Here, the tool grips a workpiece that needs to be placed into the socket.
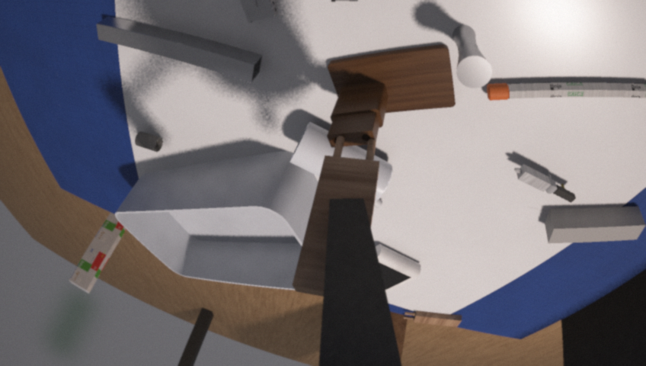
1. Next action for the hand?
Swing the workpiece's rear end 4° left and 7° to the near side, pivoting on its leading end. Roll it 16° counterclockwise, as seen from its rear end. Shift the workpiece 2.8 mm left and 1.6 mm to the far side. Then push it straight in.

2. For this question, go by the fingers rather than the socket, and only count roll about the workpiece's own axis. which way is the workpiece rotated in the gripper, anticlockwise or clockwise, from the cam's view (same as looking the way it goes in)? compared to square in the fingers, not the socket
anticlockwise

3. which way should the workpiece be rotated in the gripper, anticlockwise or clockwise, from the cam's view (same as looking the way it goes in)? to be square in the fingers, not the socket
clockwise

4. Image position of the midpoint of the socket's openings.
(351,139)

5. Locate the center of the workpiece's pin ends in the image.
(356,139)

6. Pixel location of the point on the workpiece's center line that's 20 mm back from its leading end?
(351,169)

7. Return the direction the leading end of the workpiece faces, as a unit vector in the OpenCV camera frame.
[0.20, -0.82, 0.54]

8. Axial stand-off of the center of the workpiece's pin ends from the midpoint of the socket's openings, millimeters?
0.7 mm

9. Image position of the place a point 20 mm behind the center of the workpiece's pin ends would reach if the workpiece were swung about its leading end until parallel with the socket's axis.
(349,165)

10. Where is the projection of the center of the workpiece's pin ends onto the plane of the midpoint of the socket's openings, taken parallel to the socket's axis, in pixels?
(356,138)

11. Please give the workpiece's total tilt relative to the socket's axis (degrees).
8°
